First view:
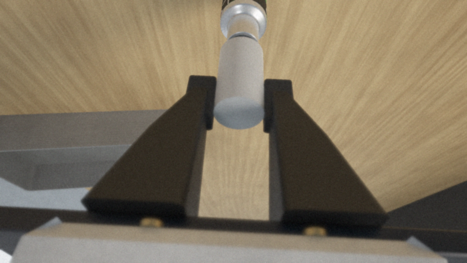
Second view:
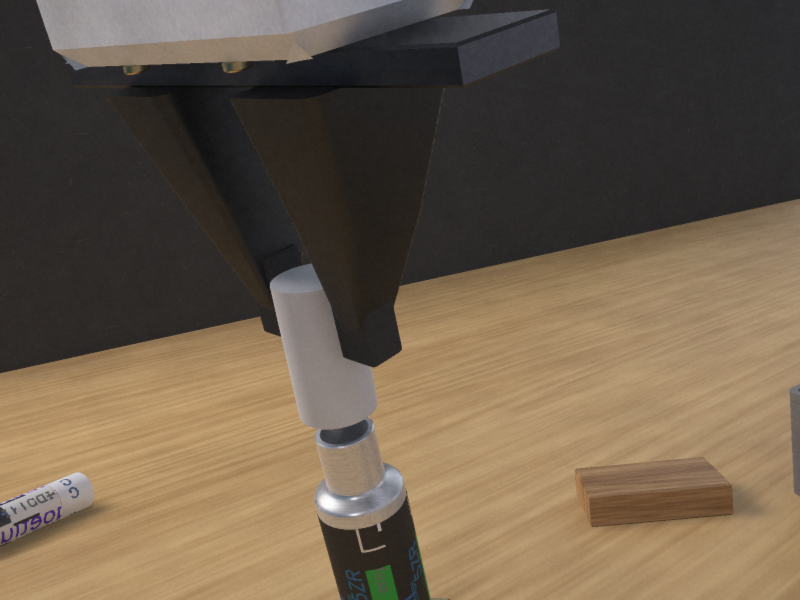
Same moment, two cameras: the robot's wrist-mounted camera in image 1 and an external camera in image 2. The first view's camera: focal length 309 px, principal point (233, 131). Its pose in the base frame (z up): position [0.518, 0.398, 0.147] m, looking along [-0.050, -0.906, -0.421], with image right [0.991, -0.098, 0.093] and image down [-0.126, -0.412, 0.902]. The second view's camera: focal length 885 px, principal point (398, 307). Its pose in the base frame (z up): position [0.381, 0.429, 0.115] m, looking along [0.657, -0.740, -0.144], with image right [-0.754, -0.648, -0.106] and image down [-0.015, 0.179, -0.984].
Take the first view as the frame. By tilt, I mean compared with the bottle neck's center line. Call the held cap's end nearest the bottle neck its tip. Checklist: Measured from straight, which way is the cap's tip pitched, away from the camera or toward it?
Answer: The tip is pitched 3° toward the camera.
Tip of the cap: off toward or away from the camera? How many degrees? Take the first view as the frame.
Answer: Toward, 3°
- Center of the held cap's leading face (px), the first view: (241, 54)
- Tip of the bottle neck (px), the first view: (242, 46)
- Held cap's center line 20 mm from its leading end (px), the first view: (239, 89)
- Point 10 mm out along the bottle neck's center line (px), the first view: (241, 61)
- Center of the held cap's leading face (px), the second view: (338, 409)
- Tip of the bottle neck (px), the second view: (344, 430)
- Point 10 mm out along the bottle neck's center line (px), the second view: (334, 391)
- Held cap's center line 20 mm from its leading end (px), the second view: (321, 327)
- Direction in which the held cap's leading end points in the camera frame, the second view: [0.15, 0.91, 0.37]
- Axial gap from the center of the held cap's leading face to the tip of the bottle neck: 6 mm
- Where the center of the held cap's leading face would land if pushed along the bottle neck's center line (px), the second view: (344, 430)
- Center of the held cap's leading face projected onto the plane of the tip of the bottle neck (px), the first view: (241, 46)
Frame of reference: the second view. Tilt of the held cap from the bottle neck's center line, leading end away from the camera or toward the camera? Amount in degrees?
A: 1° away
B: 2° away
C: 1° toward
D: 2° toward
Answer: D
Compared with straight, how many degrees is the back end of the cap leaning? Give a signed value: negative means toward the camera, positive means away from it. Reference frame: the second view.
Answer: +2°
